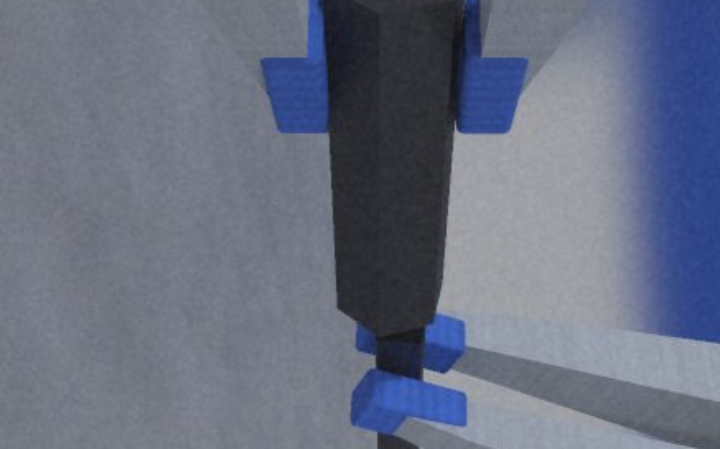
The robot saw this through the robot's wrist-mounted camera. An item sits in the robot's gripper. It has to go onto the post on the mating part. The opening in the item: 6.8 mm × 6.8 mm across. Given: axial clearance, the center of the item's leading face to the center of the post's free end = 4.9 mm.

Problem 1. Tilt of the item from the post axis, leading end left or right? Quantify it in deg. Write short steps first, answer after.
Leading end at [390, 297]
30 mm back along its center line: [393, 105]
If it were straight, that would be at [390, 111]
The difference has a component of 3.0 px right
At about 9.48 px/mm, that's 3.0 / 9.48 = 0.3 mm
Its tail end leans asin(0.3 / 30) = 1° that way, so its leading end points left
Answer: 1° left

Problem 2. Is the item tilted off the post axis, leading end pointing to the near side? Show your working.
If it were straight, the item would be seen about 41° from end-on
It's seen about 43° from end-on
Its tail end leans 43 - 41 = 2° to the far side, so its leading end points to the near side
Answer: Yes

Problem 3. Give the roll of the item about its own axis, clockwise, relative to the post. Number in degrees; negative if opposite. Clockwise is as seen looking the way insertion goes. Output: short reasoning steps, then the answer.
Across its leading end, its midline runs from [340, 309] to [439, 286]
Matched to the post, that would run from [339, 293] to [442, 302]
So it's rolled about 25° counterclockwise
Answer: -25

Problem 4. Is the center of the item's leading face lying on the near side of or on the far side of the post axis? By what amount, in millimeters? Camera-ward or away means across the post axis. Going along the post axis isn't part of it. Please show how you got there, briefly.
Leading end at [390, 297], post at [401, 323]
Gap along the axis ≈ 4.9 mm
Pushed straight on, it lands at [390, 321]
Its miss has a component of 2.2 px to the far side
Scale that way ≈ 5.77 px/mm
Offset = 2.2 / 5.77 = 0.4 mm
Answer: 0.4 mm to the far side

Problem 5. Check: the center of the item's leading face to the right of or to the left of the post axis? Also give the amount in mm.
1.4 mm left

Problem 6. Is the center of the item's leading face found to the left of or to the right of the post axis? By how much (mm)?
1.4 mm left
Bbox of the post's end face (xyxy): [374, 303, 426, 344]
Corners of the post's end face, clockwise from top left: [380, 303], [426, 307], [422, 344], [374, 339]
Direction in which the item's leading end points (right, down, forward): [0.00, 0.67, 0.75]
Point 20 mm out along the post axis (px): [402, 216]
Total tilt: 2°
